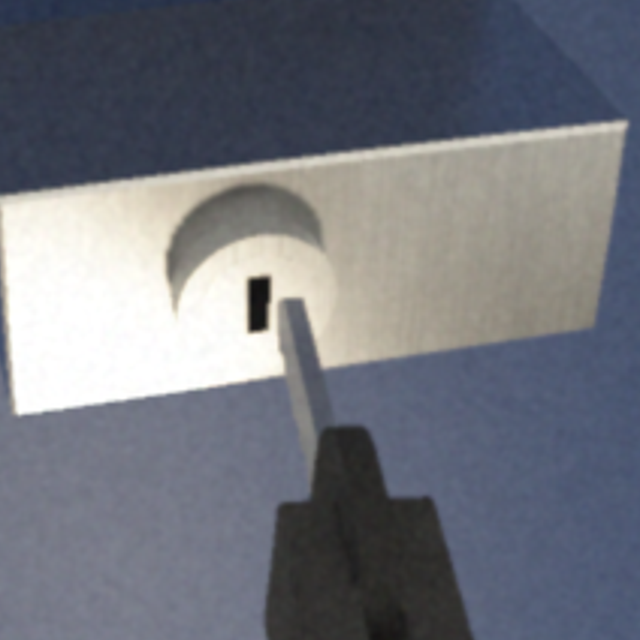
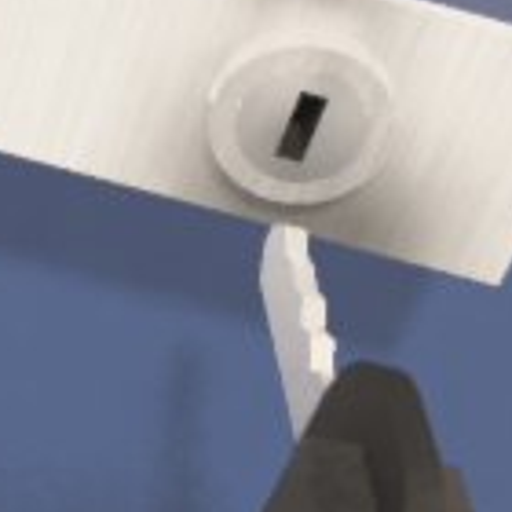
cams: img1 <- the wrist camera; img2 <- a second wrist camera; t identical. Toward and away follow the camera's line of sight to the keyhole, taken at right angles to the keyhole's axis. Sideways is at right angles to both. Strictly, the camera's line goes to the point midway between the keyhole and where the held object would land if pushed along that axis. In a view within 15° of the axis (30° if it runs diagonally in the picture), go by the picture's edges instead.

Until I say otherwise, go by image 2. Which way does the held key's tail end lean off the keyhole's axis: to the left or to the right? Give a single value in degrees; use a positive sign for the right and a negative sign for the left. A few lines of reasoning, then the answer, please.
Tip at (279, 235)
20 mm back along its center line: (312, 369)
If it were straight, that would be at (280, 365)
The difference has a component of 31.5 px to the right
At about 11.47 px/mm, that's 31.5 / 11.47 = 2.7 mm
Its tail end leans asin(2.7 / 20) = 8° that way, so its tip points to the left
Answer: 8
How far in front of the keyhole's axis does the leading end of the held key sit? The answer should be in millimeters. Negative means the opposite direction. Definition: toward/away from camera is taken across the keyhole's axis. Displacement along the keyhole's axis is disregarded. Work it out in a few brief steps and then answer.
Image 2: tip at (279, 235), keyhole at (301, 127)
Image 1: tip at (286, 308), keyhole at (258, 304)
Let g be the gap along the axis, d the offset away from image 2's camera, and s the offset to the right in image 2
s ≈ -2.3 mm
In image 2 it looks 10.4 mm out along the axis: 0.53 g + 0.85 d + 0.01 s = 10.4
In image 1 it looks 1.6 mm out along the axis: 0.62 g - 0.78 d - 0.02 s = 1.6
Solving: g = 10.0 mm, d = 6.0 mm
Answer: -6.0
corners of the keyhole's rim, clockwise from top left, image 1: (246, 277), (271, 273), (269, 331), (245, 335)
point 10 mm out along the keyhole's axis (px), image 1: (283, 357)
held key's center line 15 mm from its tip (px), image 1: (308, 399)
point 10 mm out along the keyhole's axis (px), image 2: (302, 182)
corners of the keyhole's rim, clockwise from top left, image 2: (300, 90), (329, 98), (301, 162), (274, 155)
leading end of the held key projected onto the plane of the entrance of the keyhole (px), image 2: (278, 178)
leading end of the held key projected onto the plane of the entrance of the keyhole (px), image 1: (260, 256)
